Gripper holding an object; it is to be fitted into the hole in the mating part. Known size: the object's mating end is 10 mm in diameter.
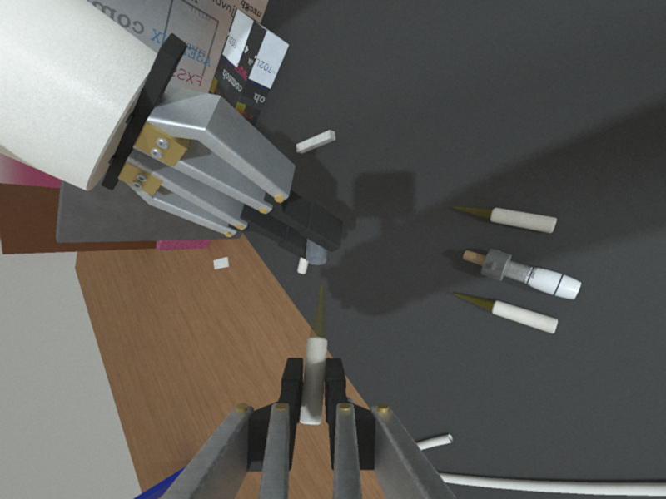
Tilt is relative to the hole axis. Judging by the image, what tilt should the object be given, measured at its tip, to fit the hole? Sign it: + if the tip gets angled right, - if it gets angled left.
-3°

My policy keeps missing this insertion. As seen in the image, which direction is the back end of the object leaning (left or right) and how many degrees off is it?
Left, 3 degrees

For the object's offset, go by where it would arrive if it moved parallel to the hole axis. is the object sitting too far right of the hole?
yes

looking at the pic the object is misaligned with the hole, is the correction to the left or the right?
to the left

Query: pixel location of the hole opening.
(316, 260)

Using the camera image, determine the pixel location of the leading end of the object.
(322, 285)

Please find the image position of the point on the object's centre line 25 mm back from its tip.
(318, 324)

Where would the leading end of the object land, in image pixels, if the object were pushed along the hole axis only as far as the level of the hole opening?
(322, 261)
